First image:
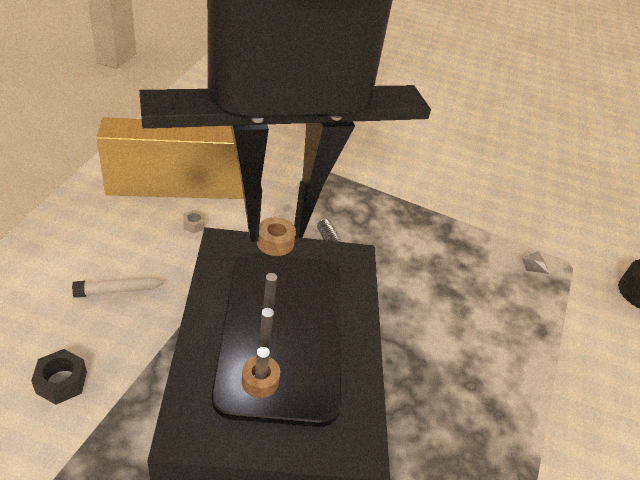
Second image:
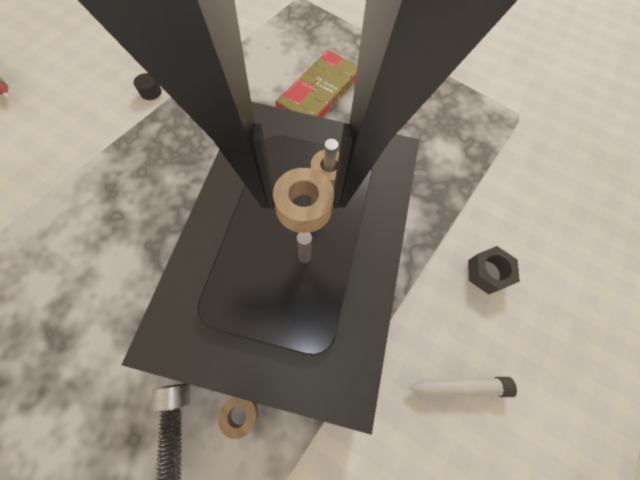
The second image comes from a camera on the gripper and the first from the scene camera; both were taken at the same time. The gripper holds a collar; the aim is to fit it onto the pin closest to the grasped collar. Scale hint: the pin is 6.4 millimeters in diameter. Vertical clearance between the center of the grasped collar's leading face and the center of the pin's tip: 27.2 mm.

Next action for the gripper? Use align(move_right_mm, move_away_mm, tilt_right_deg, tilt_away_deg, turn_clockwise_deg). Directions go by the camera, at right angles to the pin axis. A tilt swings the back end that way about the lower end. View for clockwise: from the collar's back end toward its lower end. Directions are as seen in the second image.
align(0.0, -0.5, 0, 0, 0)
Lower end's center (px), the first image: (275, 243)
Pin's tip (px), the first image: (271, 277)
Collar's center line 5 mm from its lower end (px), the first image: (276, 236)
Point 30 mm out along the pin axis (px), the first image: (275, 238)
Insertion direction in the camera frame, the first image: [-0.12, 0.72, 0.68]
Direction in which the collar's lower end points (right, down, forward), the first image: [-0.13, 0.72, 0.68]
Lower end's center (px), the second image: (303, 207)
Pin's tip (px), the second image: (304, 237)
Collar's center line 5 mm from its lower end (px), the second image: (303, 200)
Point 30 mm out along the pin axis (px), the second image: (303, 205)
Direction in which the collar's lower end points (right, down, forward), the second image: [-0.04, 0.37, 0.93]
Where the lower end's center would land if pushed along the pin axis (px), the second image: (304, 236)
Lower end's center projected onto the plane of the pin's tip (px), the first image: (271, 277)
